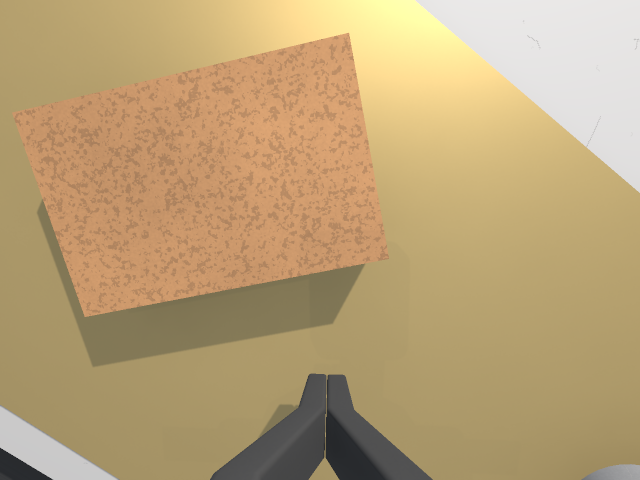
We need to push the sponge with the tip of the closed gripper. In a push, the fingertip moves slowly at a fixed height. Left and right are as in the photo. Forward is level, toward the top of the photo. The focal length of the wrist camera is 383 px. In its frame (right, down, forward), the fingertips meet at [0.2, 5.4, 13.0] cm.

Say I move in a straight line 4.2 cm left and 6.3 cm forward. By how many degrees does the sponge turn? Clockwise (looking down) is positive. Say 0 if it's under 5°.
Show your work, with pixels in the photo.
The push goes from [326, 398] to [190, 212].
In the photo, it goes mostly up.
The center of mass is at [218, 184]. Projected to the push's height, it's at [210, 186].
The push's line passes left of the center of mass.
Pushing up, left of the center of mass, turns it clockwise.
Answer: 17
